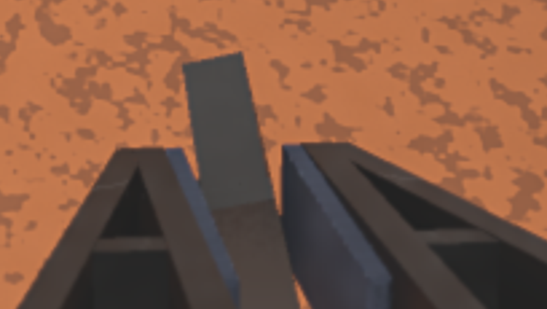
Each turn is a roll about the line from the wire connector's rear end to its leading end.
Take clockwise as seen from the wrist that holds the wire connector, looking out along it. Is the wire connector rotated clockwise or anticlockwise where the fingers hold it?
anticlockwise
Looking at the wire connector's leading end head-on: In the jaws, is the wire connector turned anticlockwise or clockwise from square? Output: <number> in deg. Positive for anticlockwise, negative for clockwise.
-14
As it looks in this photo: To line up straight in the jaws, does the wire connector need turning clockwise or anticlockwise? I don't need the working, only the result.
clockwise
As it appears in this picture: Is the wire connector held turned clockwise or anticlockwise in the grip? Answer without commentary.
anticlockwise
